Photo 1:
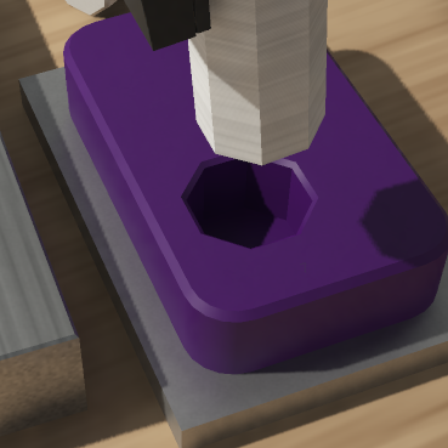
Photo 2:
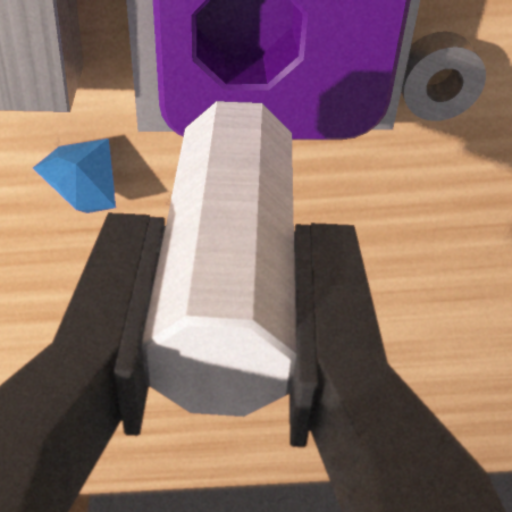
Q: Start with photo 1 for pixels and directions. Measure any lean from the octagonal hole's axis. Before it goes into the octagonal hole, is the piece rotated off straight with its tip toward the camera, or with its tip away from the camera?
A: It's rotated with its tip away from the camera.
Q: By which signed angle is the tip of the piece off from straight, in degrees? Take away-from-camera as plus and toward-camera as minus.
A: +2.2°
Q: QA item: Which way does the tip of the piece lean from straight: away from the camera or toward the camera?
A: The tip leans 2.2° away from the camera.
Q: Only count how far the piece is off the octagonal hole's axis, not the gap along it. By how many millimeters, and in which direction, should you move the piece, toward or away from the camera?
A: 9 mm away from the camera
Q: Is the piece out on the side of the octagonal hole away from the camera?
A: No
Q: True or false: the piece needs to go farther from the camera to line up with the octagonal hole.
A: True
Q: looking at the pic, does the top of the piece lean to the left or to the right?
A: left
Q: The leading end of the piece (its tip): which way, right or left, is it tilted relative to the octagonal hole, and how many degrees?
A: Right, 4.6°
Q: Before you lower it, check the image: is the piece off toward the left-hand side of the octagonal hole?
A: No
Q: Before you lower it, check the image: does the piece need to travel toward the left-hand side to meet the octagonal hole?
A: Yes
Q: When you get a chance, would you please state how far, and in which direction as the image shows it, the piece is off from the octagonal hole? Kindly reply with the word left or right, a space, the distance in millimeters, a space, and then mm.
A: right 1 mm
